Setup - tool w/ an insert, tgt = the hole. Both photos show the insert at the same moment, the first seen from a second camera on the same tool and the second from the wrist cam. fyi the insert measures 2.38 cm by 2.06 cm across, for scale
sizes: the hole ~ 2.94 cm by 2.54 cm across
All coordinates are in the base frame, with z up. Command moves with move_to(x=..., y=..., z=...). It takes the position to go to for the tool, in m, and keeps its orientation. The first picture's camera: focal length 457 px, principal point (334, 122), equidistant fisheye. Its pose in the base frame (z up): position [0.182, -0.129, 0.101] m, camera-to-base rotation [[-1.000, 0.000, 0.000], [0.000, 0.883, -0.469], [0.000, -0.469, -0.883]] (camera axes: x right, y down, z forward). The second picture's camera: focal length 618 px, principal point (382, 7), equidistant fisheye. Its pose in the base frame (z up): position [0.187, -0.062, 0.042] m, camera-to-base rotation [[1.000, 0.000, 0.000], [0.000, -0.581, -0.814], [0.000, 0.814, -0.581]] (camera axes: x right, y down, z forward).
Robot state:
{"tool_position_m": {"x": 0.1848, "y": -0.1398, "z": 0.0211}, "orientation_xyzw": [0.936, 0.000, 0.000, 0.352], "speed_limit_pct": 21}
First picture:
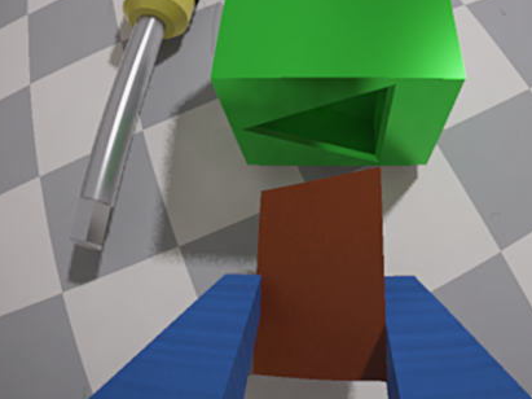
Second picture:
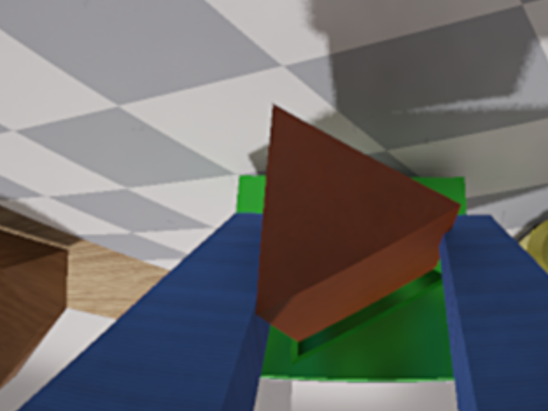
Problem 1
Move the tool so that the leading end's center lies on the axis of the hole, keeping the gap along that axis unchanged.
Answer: move_to(x=0.1846, y=-0.1398, z=0.0200)

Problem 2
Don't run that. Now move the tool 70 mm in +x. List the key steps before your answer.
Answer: Now at {"x": 0.1848, "y": -0.1398, "z": 0.0211}
Move by {"x": 0.0700, "y": 0.0000, "z": 0.0000}
x: 0.1848 + 0.0700 = 0.2548
y: -0.1398 + 0.0000 = -0.1398
z: 0.0211 + 0.0000 = 0.0211
Answer: move_to(x=0.2548, y=-0.1398, z=0.0211)

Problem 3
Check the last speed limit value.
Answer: 21%
